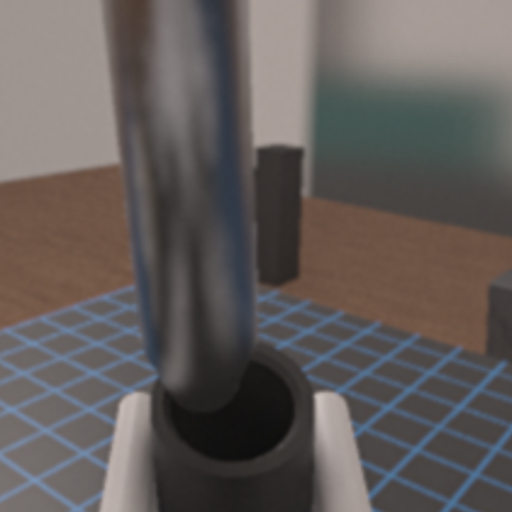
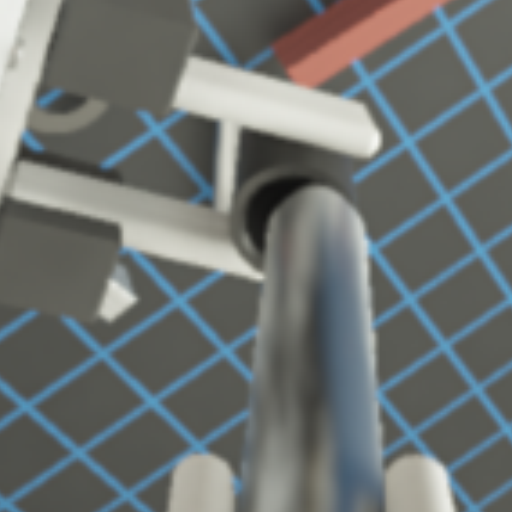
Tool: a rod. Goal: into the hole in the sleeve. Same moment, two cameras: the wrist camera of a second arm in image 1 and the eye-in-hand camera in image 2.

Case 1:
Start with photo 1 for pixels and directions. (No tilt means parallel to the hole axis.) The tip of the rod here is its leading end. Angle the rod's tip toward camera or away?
toward
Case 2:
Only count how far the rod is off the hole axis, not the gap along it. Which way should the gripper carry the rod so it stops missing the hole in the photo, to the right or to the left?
It should carry it to the right.
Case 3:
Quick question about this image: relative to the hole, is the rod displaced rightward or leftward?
It's displaced leftward.
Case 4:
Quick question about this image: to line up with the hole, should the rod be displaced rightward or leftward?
It should be displaced rightward.
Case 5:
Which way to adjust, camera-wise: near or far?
Near.
